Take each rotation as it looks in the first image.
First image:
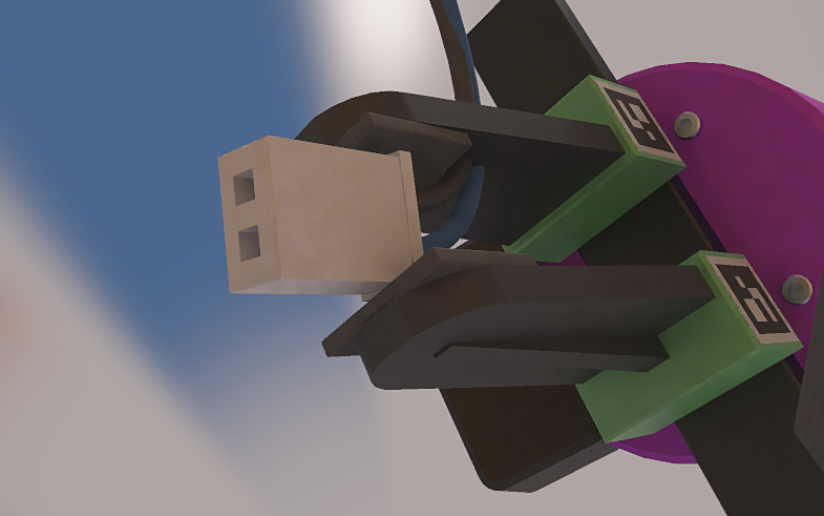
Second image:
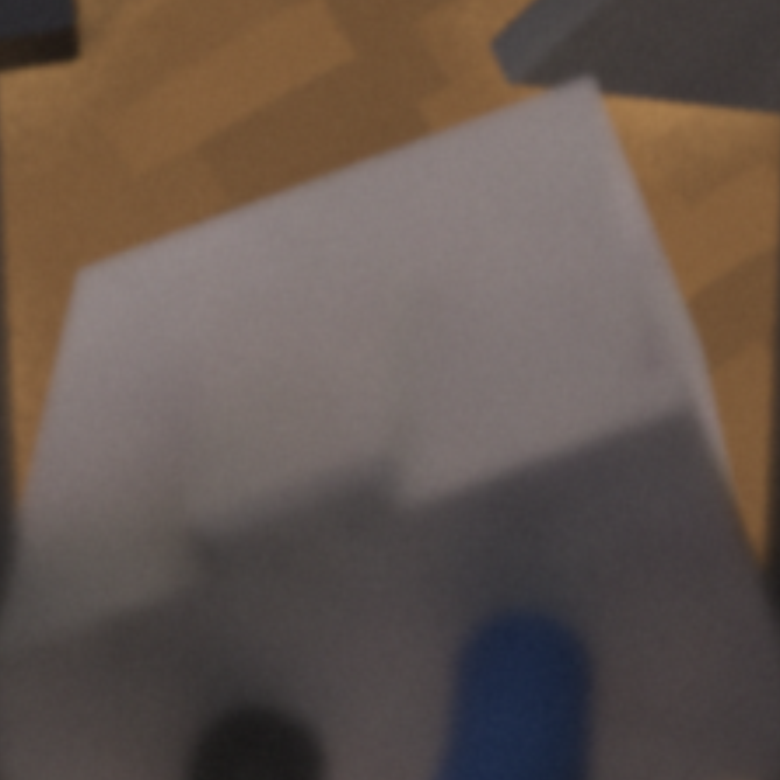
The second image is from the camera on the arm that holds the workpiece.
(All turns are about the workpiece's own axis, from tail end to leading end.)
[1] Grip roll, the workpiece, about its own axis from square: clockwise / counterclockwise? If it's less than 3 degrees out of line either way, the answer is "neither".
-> clockwise

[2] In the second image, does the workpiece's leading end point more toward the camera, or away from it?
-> away
